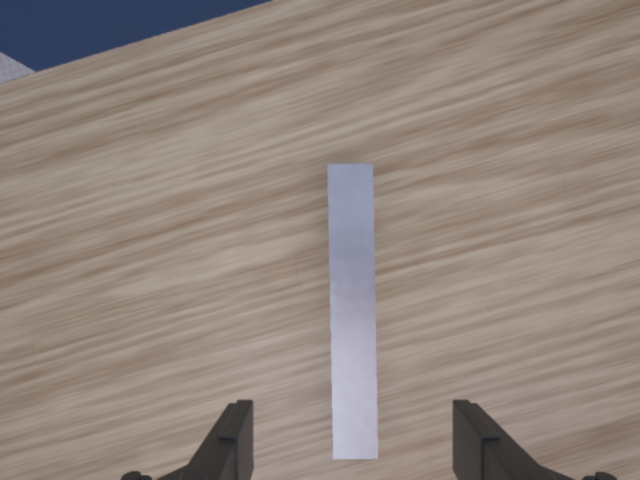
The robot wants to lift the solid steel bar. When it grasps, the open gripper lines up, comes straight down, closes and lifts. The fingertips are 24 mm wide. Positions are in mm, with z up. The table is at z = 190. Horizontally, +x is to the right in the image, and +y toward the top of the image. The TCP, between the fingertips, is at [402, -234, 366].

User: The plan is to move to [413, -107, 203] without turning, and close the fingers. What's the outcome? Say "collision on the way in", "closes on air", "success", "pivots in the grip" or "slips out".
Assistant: pivots in the grip
